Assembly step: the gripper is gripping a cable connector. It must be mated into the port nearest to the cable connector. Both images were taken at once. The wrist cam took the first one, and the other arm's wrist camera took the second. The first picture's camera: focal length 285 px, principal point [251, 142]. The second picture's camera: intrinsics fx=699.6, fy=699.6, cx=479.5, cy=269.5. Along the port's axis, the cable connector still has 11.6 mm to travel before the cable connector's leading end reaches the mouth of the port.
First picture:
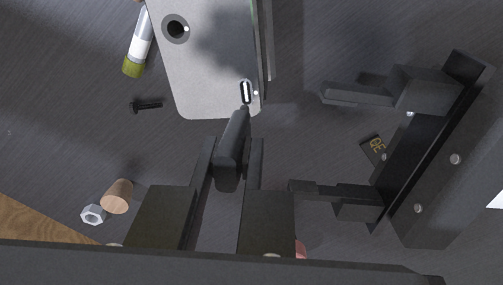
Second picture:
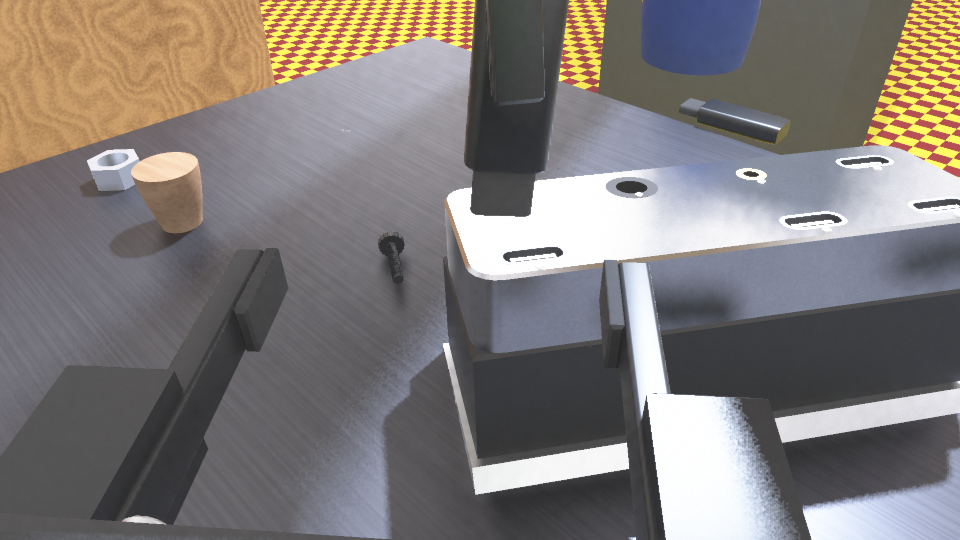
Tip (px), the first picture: [244, 116]
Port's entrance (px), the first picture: [245, 93]
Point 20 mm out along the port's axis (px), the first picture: [241, 112]
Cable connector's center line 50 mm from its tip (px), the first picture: [225, 174]
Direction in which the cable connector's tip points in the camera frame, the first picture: [0.12, -0.50, 0.86]
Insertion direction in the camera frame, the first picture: [0.09, -0.60, 0.80]
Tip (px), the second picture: [500, 212]
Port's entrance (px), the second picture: [533, 254]
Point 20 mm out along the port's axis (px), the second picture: [533, 173]
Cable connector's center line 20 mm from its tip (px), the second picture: [509, 123]
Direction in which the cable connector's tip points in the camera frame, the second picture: [-0.08, 0.88, 0.48]
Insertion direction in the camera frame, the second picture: [0.03, 0.86, 0.51]
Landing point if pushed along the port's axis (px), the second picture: [501, 258]
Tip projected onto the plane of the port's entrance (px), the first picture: [247, 105]
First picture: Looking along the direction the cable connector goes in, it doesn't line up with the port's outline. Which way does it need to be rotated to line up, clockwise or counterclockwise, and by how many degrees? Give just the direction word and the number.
counterclockwise 5.1
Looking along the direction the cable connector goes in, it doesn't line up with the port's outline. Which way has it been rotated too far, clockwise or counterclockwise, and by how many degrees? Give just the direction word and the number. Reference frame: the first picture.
clockwise 5.1
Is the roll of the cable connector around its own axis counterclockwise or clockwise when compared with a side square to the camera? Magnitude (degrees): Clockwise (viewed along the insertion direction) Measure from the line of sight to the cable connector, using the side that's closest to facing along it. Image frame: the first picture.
Counterclockwise, 17.9°
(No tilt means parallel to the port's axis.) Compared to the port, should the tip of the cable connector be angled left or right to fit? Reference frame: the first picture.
Left.
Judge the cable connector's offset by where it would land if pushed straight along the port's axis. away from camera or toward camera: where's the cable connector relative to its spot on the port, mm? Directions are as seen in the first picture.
away from camera, 7 mm
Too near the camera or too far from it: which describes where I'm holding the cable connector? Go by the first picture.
Too far from it.
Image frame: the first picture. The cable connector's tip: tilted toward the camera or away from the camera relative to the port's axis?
Away
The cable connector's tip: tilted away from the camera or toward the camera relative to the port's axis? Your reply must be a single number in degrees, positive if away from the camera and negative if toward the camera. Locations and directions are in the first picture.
5.9
